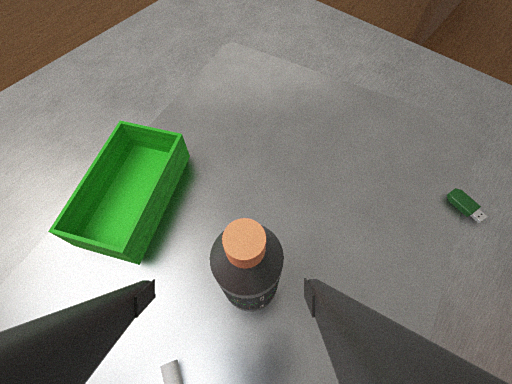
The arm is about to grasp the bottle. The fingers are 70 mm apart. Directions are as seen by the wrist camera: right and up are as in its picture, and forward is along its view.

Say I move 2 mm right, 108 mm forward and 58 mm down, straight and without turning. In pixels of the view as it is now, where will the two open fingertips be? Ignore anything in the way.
(201, 315) and (284, 314)

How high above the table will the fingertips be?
54 mm

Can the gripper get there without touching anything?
Yes.
